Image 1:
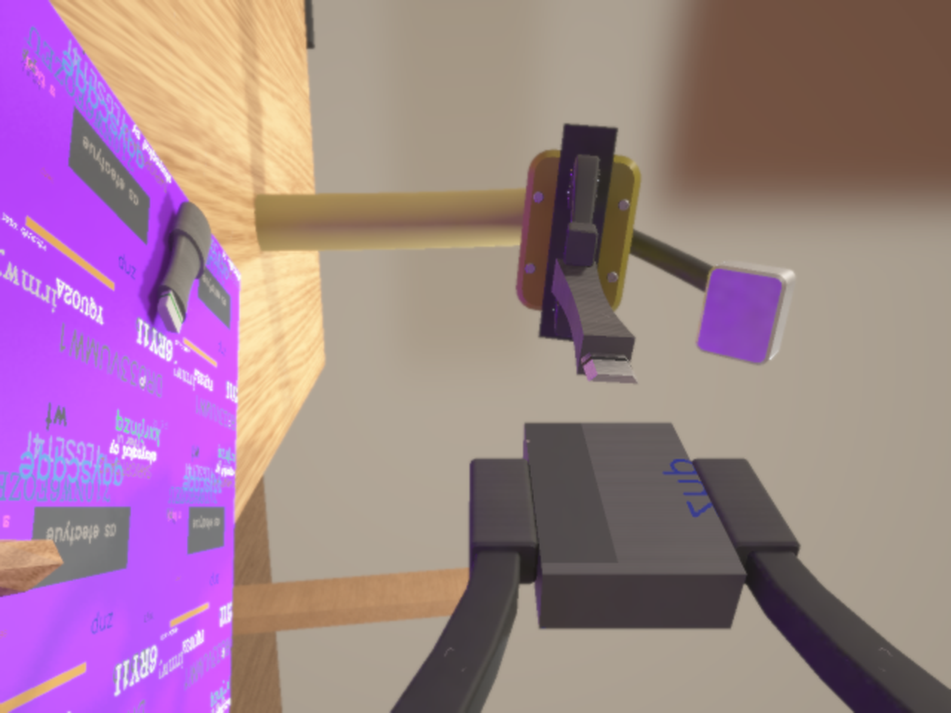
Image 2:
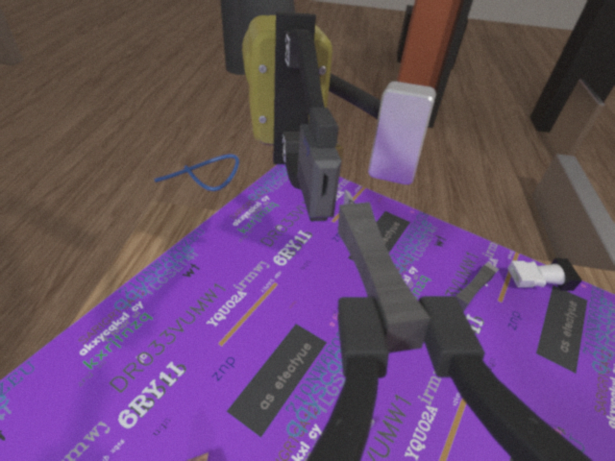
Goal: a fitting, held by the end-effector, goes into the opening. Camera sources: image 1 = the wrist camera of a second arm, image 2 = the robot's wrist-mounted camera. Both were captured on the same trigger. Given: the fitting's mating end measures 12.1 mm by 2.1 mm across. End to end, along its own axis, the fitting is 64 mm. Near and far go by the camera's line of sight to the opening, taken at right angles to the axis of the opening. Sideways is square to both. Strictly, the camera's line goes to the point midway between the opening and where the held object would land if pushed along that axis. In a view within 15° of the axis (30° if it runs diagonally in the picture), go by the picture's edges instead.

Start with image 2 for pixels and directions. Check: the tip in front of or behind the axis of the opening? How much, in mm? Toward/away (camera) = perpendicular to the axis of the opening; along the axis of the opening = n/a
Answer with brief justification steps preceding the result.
Image 2: tip at [346, 201], opening at [325, 185]
Image 1: tip at [614, 378], opening at [611, 442]
Let g be the gap along the axis, d the offset away from image 2's camera, and s the offset to the right in image 2
s ≈ 5.5 mm
In image 2 it looks 8.7 mm out along the axis: 0.55 g + 0.84 d - 0.02 s = 8.7
In image 1 it looks 5.1 mm across the axis (right is positive): -0.7 d + 0.71 s = 5.1
Solving: g = 18.6 mm, d = -1.7 mm
Answer: In front, 1.7 mm

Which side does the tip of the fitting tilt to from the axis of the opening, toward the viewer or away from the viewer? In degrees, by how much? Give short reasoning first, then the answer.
If it were straight, the fitting would be seen about 37° from end-on
It's seen about 37° from end-on
Its tail end leans 37 - 37 = 0°
Answer: 0 degrees

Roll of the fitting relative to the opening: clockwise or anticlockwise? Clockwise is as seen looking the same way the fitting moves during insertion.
Anticlockwise

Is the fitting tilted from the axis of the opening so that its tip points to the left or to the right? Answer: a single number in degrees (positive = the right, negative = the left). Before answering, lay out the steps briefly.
Tip at [346, 201]
50 mm back along its center line: [388, 297]
If it were straight, that would be at [387, 296]
The difference has a component of 0.6 px to the right
At about 3.49 px/mm, that's 0.6 / 3.49 = 0.2 mm
Its tail end leans asin(0.2 / 50) = 0° that way
Answer: 0

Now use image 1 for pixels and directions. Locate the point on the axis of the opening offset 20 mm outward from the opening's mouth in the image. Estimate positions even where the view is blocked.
[595, 391]

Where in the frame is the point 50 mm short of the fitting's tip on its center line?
[580, 293]

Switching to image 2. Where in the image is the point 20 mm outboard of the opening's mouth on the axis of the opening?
[335, 212]

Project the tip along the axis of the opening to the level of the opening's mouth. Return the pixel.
[335, 177]

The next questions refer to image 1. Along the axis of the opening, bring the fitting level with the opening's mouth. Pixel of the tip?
[633, 425]

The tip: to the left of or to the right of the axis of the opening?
Right

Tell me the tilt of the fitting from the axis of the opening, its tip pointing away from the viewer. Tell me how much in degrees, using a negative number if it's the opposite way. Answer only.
+1

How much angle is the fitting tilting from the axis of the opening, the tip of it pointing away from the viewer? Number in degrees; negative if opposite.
+1
